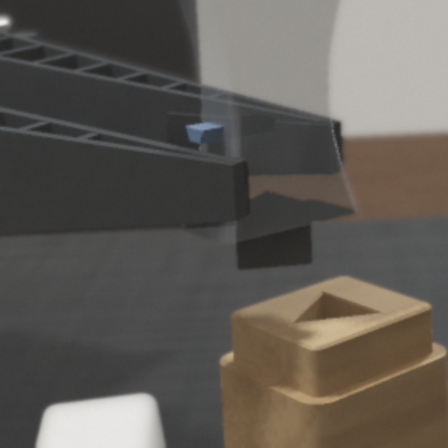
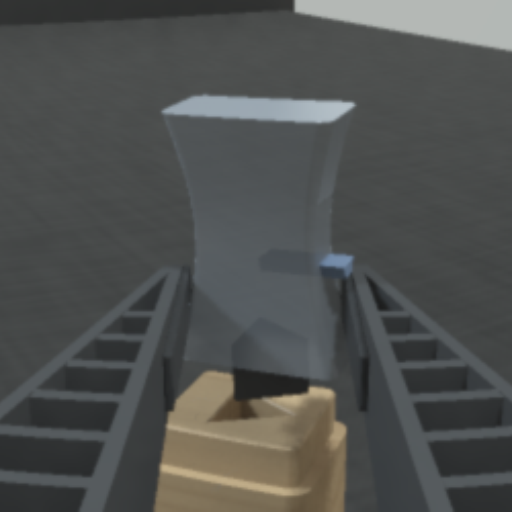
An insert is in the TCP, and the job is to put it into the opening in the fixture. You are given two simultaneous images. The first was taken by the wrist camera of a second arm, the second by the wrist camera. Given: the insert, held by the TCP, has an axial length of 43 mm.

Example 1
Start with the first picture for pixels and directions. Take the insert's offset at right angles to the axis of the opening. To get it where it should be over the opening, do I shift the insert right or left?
right
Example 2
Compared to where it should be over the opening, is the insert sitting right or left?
left
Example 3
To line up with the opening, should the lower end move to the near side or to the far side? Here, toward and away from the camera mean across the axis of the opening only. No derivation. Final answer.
near side
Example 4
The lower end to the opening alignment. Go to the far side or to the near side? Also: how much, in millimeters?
1.5 mm to the near side
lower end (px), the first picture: (273, 261)
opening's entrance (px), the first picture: (330, 308)
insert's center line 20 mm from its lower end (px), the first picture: (267, 128)
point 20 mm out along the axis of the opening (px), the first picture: (324, 177)
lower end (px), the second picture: (268, 388)
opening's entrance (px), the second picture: (247, 406)
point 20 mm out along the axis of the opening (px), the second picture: (246, 292)
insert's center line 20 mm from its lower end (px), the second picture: (264, 266)
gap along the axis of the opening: 7.3 mm
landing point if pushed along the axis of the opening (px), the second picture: (268, 430)
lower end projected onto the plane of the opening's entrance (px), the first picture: (275, 309)
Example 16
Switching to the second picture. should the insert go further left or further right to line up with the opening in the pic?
further left
